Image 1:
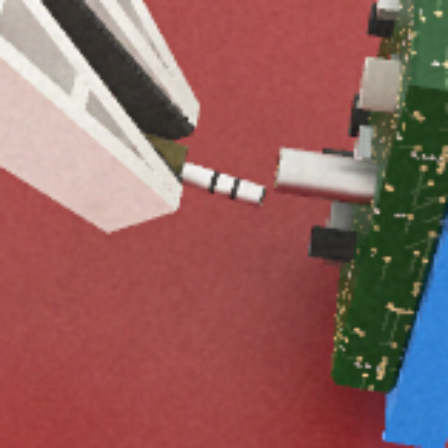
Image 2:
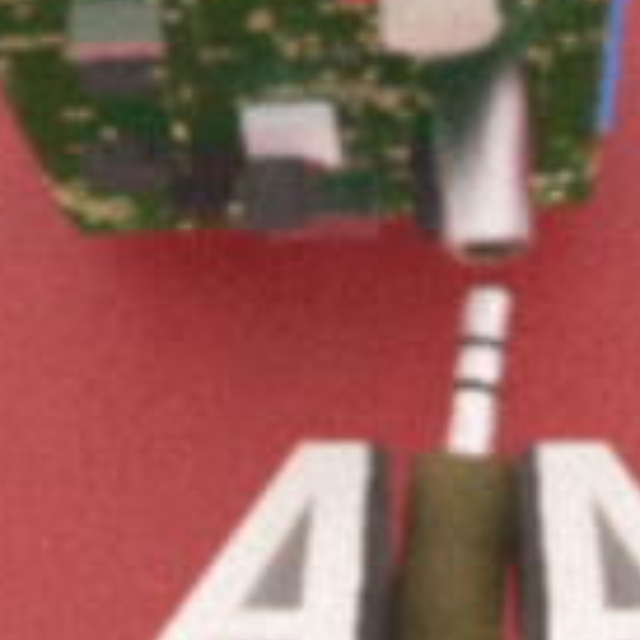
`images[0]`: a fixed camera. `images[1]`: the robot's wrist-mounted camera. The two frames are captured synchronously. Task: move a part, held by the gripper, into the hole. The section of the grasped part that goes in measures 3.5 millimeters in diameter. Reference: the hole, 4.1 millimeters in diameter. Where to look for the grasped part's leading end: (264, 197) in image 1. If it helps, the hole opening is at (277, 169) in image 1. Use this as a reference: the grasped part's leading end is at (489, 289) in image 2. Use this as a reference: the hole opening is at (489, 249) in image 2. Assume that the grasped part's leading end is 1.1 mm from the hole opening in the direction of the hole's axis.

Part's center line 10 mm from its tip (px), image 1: (203, 179)
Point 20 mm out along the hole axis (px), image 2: (506, 511)
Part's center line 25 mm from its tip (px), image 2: (448, 606)
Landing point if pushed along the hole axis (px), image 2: (488, 275)
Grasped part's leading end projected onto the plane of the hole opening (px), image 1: (271, 198)
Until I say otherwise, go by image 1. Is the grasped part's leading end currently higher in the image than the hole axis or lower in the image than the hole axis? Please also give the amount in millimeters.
Lower, 4.7 mm
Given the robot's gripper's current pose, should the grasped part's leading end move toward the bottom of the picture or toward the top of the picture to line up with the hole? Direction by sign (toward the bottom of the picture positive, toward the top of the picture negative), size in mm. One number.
-4.7
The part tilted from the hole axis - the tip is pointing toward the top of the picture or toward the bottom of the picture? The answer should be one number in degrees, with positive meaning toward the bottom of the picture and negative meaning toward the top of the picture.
9
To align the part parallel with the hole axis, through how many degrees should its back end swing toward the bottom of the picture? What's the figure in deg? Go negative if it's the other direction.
9
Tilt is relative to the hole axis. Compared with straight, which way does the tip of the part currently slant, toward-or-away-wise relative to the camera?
Toward the camera
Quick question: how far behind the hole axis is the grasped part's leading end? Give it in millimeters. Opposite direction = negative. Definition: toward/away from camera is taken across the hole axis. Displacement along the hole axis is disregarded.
5.3
